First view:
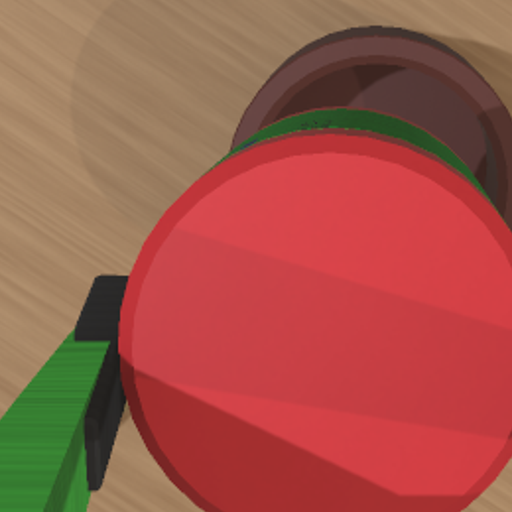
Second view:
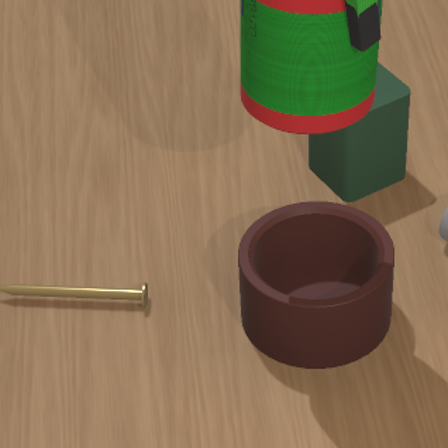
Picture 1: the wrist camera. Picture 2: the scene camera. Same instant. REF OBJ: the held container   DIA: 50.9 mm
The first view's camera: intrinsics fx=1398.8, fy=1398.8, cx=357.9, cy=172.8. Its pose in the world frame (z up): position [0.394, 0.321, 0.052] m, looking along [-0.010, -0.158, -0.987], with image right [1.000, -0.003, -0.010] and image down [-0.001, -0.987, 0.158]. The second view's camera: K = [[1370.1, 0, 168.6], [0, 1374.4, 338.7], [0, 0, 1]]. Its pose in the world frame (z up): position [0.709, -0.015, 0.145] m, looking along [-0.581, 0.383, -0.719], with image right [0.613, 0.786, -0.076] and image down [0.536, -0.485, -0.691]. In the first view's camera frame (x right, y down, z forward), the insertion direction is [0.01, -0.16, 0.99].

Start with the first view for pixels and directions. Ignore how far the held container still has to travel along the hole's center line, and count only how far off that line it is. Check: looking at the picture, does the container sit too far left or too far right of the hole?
Too far left
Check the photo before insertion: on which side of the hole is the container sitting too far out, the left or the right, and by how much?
The left, 5.6 mm
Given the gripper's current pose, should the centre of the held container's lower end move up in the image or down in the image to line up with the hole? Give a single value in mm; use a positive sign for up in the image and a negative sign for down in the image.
-0.4
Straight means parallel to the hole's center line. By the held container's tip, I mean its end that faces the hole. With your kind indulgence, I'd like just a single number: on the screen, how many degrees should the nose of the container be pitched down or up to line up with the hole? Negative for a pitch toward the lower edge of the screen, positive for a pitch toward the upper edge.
+3°
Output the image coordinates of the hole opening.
[376, 186]
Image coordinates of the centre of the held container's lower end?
[343, 261]
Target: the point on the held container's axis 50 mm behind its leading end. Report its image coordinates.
[334, 325]
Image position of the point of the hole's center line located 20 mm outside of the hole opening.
[376, 203]
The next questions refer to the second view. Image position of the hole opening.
[315, 251]
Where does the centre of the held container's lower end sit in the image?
[307, 98]
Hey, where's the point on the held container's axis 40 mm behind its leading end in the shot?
[310, 5]
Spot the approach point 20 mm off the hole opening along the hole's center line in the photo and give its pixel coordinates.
[315, 215]
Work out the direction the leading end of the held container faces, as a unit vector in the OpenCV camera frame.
[0.03, 0.72, 0.69]
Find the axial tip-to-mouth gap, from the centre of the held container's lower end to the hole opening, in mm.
75.1 mm
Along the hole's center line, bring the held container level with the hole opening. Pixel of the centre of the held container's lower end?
[307, 244]
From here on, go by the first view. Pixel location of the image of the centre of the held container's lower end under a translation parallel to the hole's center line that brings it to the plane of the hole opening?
[350, 184]
